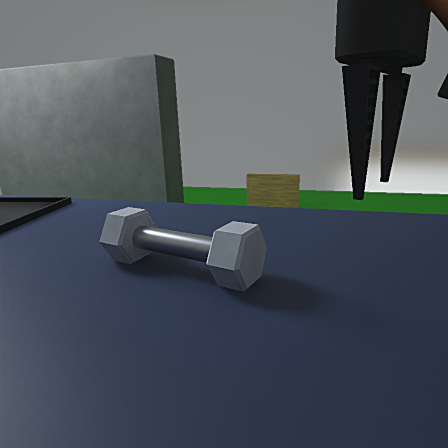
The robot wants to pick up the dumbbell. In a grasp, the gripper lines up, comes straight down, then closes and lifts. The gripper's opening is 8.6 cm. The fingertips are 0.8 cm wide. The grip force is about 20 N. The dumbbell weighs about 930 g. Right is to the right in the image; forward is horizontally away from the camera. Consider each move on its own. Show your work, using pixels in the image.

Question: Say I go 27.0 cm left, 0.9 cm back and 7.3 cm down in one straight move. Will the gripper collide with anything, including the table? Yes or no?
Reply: Path of the gripper's tip: (372, 189) to (104, 271)
Height above the table: 6.8 cm to -0.5 cm
After 9.3 cm, a finger hits the dumbbell at (259, 231).
Answer: Yes

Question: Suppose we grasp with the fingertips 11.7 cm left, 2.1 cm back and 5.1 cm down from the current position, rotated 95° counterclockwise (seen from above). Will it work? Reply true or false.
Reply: Open fingertips: (218, 244) and (298, 257)
Their height above the table: 1.7 cm
Way in: clear.
Between the pads: nothing. They close 0.4 cm to the side of it.
Answer: false

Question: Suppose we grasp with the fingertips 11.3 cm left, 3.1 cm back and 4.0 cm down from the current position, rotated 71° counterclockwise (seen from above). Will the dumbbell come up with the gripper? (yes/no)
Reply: Open fingertips: (233, 232) and (293, 256)
Their height above the table: 2.8 cm
Way in: clear.
The fingers overlap it by 0.7 cm from their tips.
They meet a corner or a slope.
That's too steep for friction to hold.
Answer: no

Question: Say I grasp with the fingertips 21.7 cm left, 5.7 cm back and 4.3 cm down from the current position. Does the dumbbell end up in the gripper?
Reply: Open fingertips: (102, 279) and (177, 246)
Their height above the table: 2.5 cm
Way in: a finger hits the dumbbell at (181, 233).
Answer: No.

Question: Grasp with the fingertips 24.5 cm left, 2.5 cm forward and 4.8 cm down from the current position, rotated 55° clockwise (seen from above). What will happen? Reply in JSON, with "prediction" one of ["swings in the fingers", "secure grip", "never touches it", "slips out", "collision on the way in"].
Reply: Open fingertips: (95, 237) and (173, 235)
Their height above the table: 2.0 cm
Way in: clear.
The fingers overlap it by 3.1 cm from their tips.
Width at the pads: 4.0 cm
Once gripped, the pads press on it about 25° from head-on.
Weight: about 930 g
Center of mass: (178, 244), 6.8 cm horizontally from the middle of where it's gripped
That's more twist than the pads can resist.
Answer: {"prediction": "swings in the fingers"}
